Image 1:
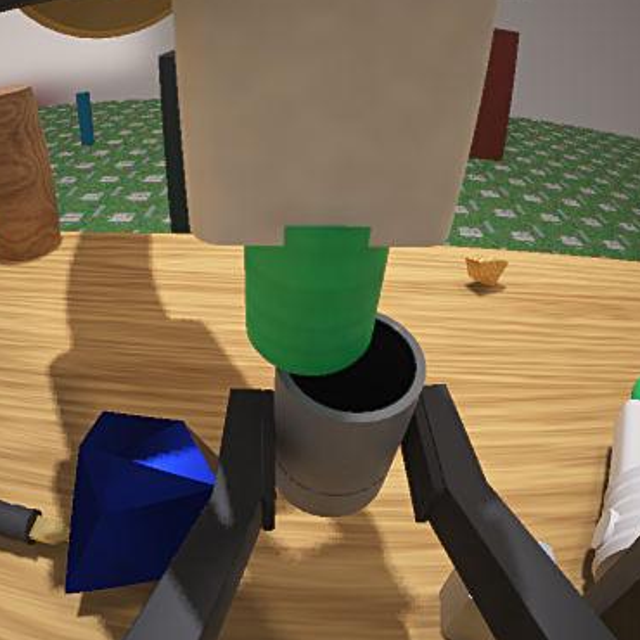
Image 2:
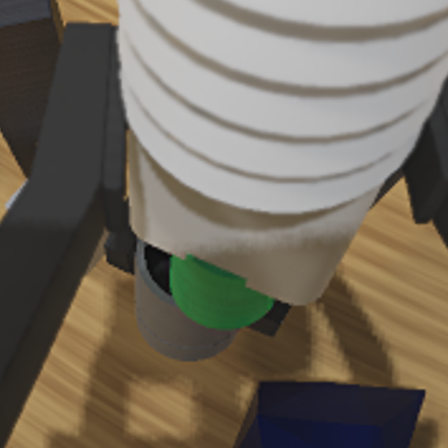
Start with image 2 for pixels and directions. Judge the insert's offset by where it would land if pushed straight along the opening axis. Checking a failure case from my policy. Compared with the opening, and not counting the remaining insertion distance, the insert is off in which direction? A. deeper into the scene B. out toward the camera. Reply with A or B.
B

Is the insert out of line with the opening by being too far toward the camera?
Yes

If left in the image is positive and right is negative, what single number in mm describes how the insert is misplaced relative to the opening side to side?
-5.7 mm

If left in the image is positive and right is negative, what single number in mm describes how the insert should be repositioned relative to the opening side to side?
+5.7 mm
